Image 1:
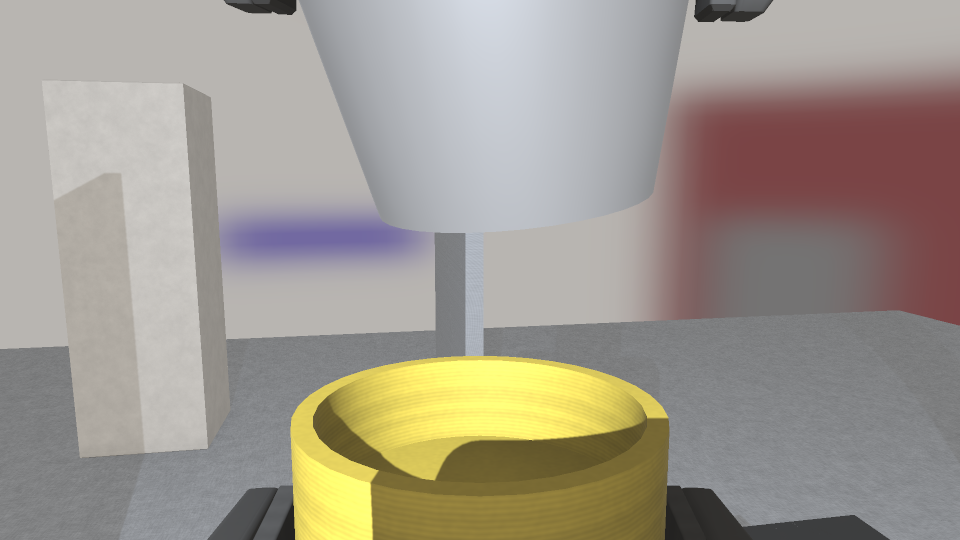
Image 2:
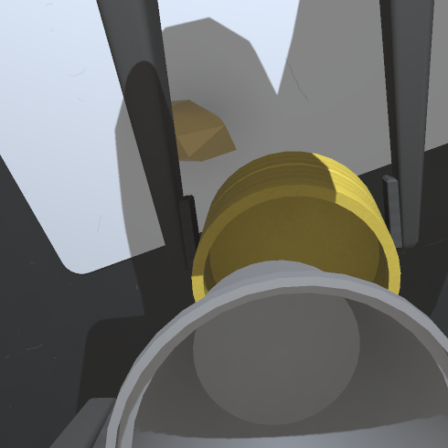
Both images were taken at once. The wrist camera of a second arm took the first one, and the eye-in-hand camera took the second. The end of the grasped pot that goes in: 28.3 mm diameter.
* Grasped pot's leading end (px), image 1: (514, 197)
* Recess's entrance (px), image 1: (479, 405)
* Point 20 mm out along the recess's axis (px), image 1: (479, 230)
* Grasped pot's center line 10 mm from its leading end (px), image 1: (505, 99)
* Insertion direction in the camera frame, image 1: [0.00, 0.99, 0.14]
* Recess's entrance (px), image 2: (296, 283)
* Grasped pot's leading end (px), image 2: (277, 346)
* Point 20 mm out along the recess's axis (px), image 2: (300, 342)
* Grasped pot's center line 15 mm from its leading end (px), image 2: (287, 395)
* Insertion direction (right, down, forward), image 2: [-0.01, -0.36, 0.93]
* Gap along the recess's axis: 24 mm
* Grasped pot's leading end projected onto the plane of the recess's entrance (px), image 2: (277, 275)
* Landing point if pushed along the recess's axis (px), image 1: (512, 412)

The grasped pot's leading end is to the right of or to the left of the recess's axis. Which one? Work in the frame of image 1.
Right

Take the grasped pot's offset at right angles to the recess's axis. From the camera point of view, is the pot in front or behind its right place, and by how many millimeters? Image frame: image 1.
In front, 2 mm

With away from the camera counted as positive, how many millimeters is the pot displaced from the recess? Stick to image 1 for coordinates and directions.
-2 mm

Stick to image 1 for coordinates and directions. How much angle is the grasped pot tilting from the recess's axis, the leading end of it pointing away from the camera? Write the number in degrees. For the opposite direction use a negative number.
+10

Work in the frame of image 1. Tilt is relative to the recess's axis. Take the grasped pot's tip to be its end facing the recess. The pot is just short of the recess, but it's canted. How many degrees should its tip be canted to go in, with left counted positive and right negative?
+6°

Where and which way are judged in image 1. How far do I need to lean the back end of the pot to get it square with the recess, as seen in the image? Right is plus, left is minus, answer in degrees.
6°
